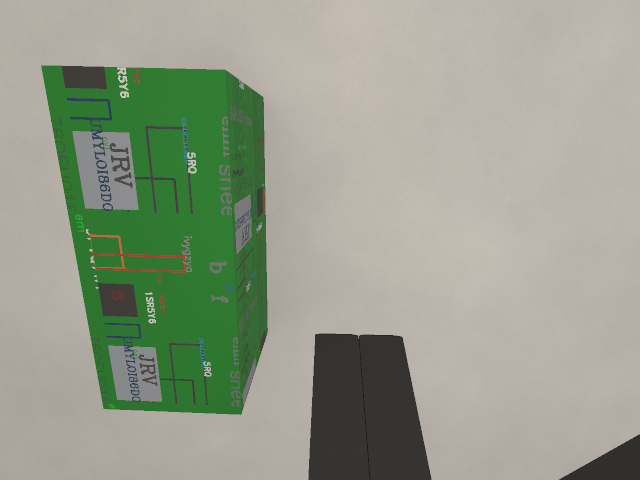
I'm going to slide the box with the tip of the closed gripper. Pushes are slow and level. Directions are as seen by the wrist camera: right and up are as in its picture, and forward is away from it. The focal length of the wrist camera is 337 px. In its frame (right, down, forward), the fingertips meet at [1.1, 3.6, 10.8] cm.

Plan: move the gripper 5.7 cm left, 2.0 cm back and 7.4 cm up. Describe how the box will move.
It slides, and turns counterclockwise by about 20° (seen from above).
